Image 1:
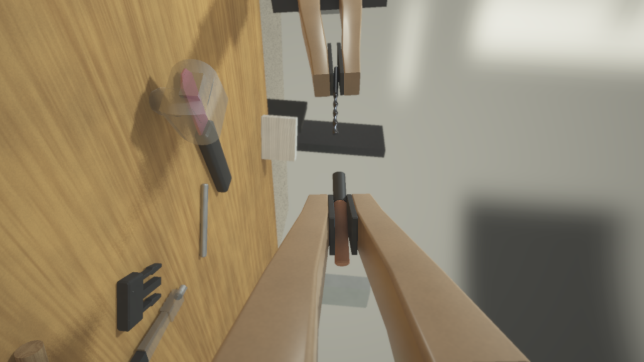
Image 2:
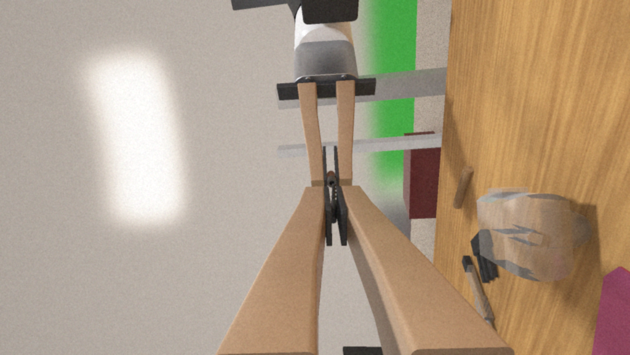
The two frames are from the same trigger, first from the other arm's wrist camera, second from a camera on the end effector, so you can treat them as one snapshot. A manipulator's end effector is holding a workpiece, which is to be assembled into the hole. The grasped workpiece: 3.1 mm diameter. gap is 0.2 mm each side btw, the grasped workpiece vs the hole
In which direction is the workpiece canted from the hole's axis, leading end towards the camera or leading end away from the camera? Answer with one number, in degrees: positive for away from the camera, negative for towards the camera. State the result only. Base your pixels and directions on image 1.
-6
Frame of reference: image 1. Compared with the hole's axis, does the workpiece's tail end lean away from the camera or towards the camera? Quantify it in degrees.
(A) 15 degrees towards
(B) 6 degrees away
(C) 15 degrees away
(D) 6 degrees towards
B
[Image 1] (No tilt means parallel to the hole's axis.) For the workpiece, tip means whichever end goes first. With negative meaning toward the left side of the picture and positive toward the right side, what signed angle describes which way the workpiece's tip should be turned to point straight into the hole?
+2°
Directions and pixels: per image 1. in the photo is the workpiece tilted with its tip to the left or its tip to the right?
left
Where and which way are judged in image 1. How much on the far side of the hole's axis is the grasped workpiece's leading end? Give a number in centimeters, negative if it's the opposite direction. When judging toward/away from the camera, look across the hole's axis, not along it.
-0.29
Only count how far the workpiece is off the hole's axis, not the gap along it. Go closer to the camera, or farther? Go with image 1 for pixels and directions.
Farther.
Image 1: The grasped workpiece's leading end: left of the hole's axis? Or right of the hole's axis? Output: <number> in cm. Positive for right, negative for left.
-0.12
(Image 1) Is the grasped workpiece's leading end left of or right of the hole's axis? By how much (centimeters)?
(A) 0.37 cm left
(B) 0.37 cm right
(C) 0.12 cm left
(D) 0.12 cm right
C
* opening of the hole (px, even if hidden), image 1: (338, 174)
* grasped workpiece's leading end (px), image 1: (335, 133)
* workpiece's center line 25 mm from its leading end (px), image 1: (335, 103)
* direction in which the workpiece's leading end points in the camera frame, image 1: [-0.03, 0.81, -0.59]
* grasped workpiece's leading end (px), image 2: (334, 184)
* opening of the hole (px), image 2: (331, 183)
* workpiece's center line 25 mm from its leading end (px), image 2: (334, 196)
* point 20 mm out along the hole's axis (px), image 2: (332, 188)
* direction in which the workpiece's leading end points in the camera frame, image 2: [0.06, -0.26, 0.96]
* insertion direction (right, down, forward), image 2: [0.02, -0.15, 0.99]
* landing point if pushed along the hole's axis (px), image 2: (333, 179)
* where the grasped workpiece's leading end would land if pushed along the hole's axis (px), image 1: (336, 172)
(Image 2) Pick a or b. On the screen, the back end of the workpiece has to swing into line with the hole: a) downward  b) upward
b
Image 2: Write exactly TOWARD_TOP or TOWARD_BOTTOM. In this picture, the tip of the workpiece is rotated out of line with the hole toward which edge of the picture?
TOWARD_TOP
